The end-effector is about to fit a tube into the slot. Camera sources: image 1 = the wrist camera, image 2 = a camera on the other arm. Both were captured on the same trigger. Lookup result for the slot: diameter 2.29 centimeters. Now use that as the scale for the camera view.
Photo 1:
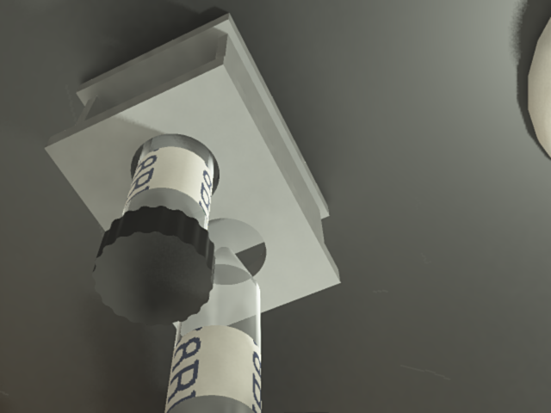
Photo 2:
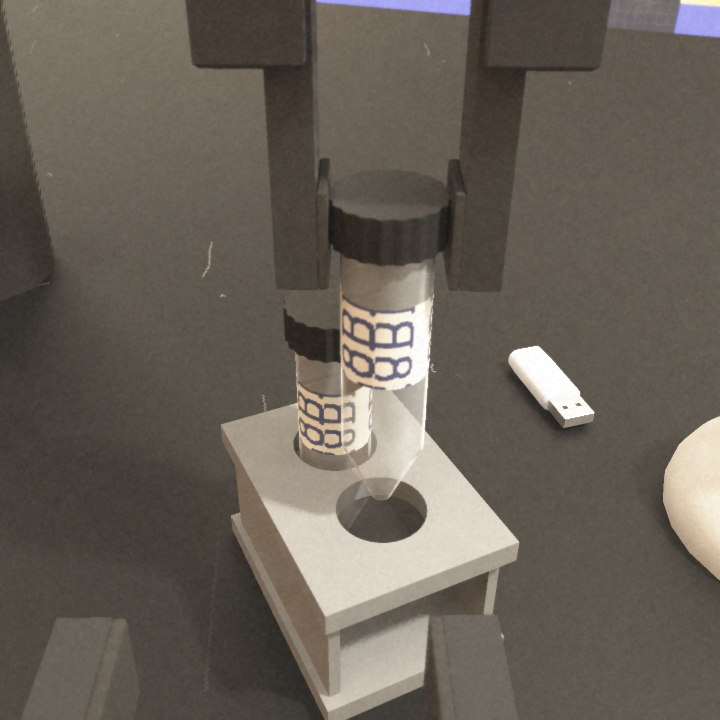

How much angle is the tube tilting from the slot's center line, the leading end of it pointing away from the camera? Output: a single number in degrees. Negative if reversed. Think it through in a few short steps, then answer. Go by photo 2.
If it were straight, the tube would be seen about 46° from end-on
It's seen about 46° from end-on
Its rear end leans 46 - 46 = 0°
So: 0
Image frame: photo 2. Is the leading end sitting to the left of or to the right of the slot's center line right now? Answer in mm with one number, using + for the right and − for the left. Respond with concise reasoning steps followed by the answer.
Leading end at x=381, y=493, slot at x=381, y=508
Gap along the axis ≈ 3.3 mm
Pushed straight in, it lands at x=380, y=503
Its miss has a component of 0.7 px to the left
Scale that way ≈ 3.99 px/mm
Offset = 0.7 / 3.99 = 0.2 mm
So: -0.2
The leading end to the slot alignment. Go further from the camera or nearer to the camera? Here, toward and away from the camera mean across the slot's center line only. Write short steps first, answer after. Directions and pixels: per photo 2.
Photo 2: leading end at x=381, y=493, slot at x=381, y=508
Photo 1: leading end at x=224, y=254, slot at x=225, y=252
Let g be the gap along the axis, d the offset away from photo 2's camera, and s the offset to the right in photo 2
s ≈ -0.2 mm
In photo 2 it looks 3.7 mm out along the axis: 0.71 g + 0.71 d = 3.7
In photo 1 it looks 0.4 mm out along the axis: 0.59 g - 0.81 d - 0.04 s = 0.4
Solving: g = 3.3 mm, d = 1.9 mm
So: nearer
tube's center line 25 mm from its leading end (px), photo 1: x=220, y=314
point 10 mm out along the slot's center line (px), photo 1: x=223, y=274
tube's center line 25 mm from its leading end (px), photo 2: x=383, y=415
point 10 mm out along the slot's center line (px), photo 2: x=382, y=479
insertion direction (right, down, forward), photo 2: [-0.01, 0.82, 0.57]
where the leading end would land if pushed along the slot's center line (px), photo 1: x=224, y=247
